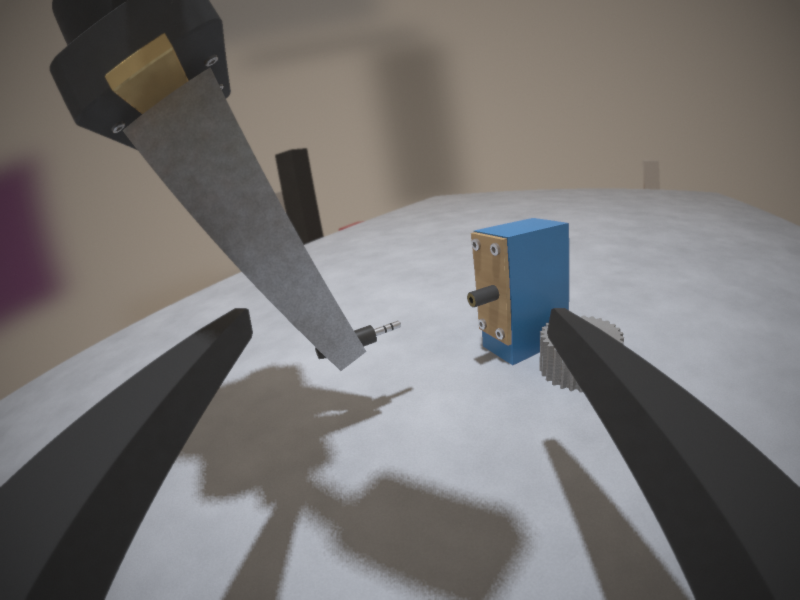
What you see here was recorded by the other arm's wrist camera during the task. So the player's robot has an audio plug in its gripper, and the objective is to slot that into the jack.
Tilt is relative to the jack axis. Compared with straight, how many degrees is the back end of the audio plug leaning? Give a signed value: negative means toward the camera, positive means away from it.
-4°
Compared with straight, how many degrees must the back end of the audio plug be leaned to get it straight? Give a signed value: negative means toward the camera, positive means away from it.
+4°
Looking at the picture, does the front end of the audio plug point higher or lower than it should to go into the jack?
higher
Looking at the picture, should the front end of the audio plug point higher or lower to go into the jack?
lower
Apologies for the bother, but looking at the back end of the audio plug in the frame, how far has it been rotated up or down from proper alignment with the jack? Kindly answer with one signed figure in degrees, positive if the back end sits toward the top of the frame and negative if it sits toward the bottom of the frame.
-2°
